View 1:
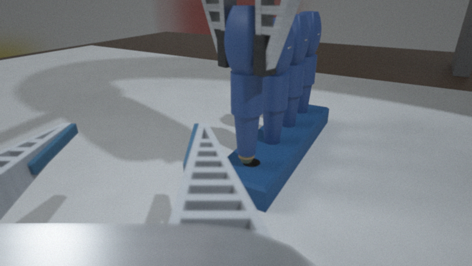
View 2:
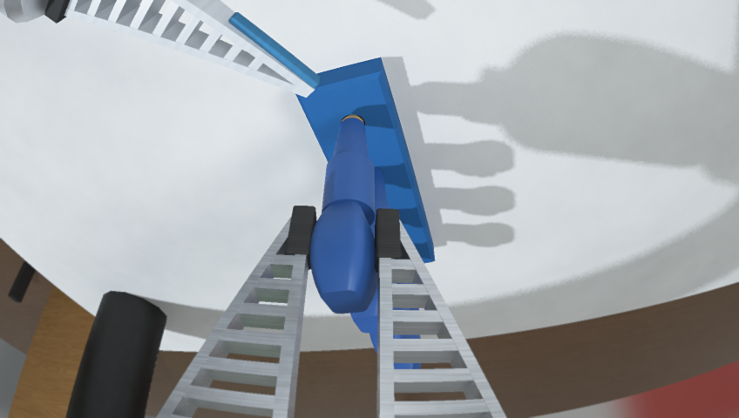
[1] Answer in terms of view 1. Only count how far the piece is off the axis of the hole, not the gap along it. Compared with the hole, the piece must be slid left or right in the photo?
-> Right
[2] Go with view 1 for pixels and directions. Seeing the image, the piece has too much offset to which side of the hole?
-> The left
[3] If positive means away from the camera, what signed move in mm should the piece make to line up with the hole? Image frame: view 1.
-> +3.1 mm
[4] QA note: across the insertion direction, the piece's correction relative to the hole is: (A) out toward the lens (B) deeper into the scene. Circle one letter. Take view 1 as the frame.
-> B
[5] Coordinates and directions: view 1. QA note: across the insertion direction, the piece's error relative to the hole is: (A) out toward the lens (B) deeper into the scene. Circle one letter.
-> A
